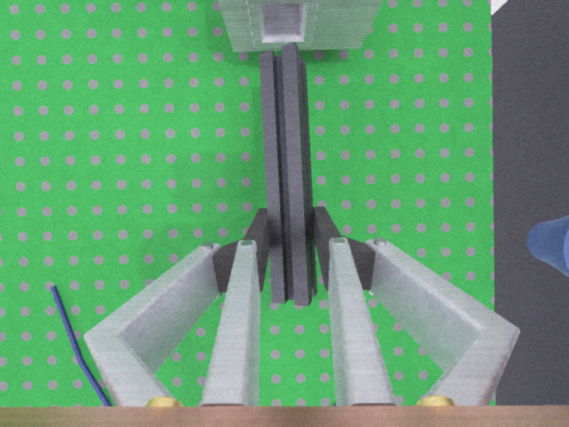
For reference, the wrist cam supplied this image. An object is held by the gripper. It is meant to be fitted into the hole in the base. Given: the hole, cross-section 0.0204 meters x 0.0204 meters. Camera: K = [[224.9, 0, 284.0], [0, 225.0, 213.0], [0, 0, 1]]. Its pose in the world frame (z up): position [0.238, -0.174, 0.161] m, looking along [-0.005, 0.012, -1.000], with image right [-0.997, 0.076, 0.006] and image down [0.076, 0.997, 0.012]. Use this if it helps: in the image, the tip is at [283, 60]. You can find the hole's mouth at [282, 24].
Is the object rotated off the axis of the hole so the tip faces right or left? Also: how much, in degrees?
left, 1 degree
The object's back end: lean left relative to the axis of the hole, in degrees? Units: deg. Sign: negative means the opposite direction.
-1
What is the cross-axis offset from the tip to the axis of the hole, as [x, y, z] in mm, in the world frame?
[0.0, 0.0, 3.1]
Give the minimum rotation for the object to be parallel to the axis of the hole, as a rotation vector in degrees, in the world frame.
[0, 0, -1]
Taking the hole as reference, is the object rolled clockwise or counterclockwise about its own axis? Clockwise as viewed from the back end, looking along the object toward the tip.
counterclockwise
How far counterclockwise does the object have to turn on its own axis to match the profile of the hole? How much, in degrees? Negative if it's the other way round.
-21
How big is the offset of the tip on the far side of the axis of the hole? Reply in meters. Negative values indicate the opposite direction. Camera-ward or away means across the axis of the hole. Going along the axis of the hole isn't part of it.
0.003
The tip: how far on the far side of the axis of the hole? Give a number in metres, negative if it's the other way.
0.003
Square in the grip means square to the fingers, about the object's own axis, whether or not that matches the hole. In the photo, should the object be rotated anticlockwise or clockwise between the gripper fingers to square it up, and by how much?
It should be rotated 19° clockwise between the fingers.
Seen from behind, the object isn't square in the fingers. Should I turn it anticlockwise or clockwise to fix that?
clockwise
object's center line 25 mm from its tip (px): [286, 106]
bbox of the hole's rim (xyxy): [261, 7, 303, 40]
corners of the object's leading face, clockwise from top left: [259, 53], [295, 41], [306, 65], [274, 74]
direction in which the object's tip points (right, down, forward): [-0.05, -1.00, -0.01]
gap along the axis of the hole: 0.016 m
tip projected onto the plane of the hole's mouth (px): [282, 29]
